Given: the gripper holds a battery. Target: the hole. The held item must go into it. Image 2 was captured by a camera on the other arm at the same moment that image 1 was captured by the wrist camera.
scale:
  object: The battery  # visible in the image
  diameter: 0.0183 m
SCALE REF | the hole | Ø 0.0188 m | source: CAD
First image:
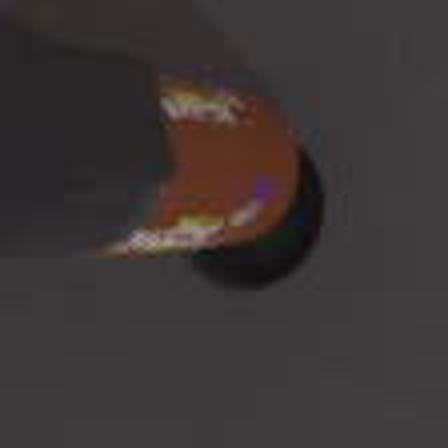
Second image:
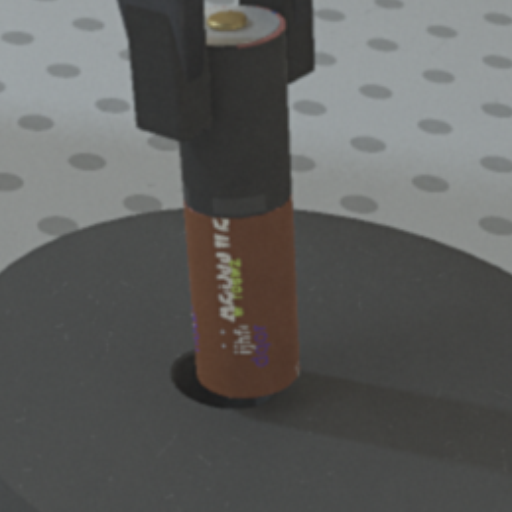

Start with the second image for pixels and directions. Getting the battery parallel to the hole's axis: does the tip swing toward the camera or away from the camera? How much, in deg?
1° away

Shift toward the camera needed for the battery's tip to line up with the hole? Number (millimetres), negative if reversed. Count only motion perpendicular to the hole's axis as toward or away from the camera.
-3

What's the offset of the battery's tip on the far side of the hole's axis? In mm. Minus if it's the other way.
-3
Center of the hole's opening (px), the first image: [247, 208]
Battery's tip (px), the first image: [223, 166]
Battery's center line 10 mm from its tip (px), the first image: [187, 165]
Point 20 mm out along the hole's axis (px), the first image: [153, 189]
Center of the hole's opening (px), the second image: [225, 377]
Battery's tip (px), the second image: [248, 371]
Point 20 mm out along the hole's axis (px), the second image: [237, 283]
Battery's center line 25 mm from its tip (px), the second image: [241, 247]
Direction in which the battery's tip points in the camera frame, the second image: [0.08, 0.84, 0.54]
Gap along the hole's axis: 4 mm
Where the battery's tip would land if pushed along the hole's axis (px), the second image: [246, 388]
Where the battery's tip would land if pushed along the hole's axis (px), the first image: [239, 170]

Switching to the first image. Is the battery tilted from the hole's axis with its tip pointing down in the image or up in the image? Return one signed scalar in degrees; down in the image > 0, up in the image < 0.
-5

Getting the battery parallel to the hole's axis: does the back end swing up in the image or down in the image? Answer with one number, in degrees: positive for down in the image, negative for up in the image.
-5
